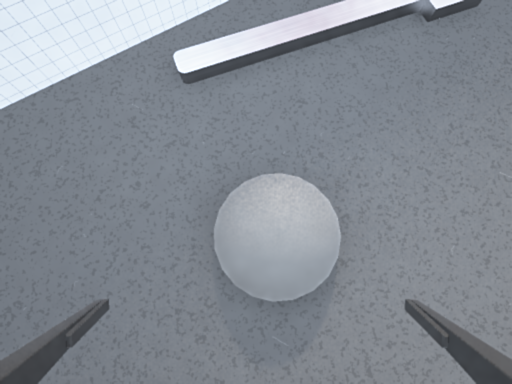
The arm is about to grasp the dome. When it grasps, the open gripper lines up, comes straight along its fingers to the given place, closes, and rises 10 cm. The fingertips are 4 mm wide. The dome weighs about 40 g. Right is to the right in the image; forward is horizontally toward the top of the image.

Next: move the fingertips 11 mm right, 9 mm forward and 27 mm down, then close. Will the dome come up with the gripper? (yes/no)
no

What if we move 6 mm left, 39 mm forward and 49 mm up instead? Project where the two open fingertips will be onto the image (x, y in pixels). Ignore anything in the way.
(14, 139) and (448, 138)

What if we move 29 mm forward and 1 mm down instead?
(122, 224) and (390, 224)
